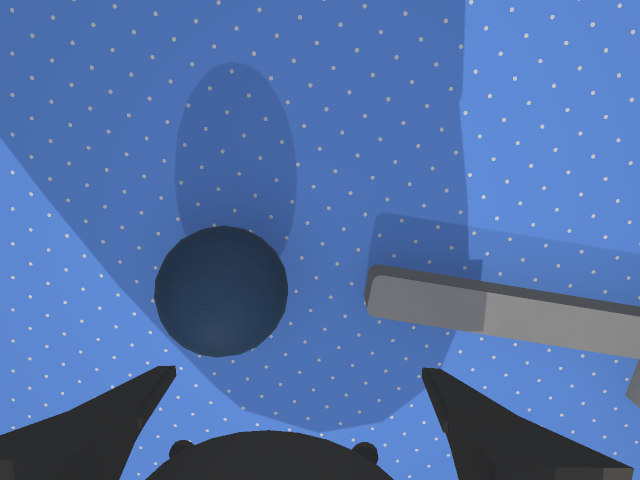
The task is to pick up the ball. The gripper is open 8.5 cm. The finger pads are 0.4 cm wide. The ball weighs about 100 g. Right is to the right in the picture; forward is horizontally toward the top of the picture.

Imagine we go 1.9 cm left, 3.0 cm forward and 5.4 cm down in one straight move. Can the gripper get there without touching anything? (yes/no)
yes
